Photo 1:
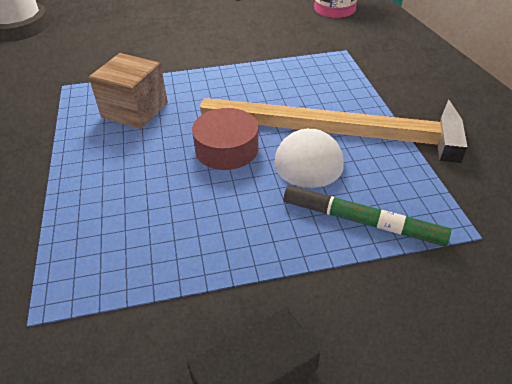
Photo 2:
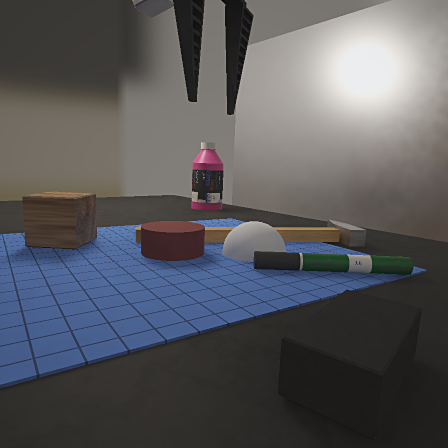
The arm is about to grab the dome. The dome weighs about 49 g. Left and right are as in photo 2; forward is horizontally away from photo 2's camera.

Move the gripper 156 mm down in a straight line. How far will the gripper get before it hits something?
About 126 mm
